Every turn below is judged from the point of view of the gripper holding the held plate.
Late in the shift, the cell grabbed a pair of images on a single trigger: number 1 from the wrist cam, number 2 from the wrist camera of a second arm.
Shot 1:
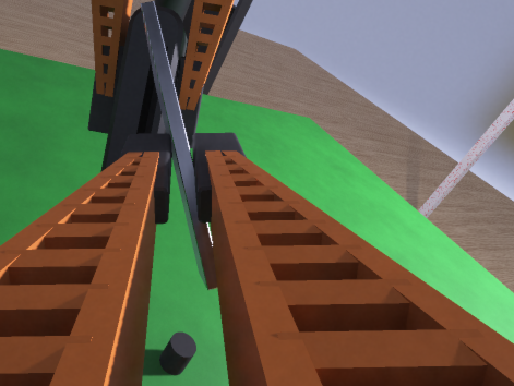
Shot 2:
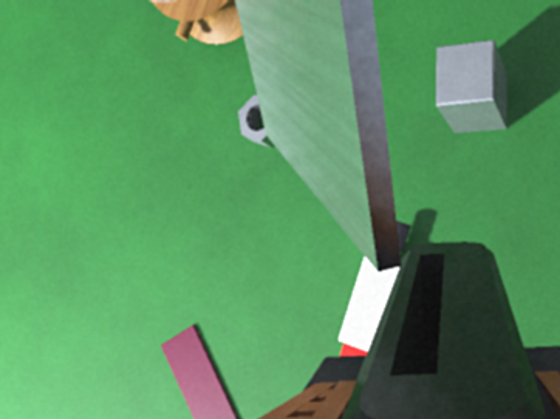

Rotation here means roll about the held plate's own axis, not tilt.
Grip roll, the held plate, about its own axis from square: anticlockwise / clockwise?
anticlockwise
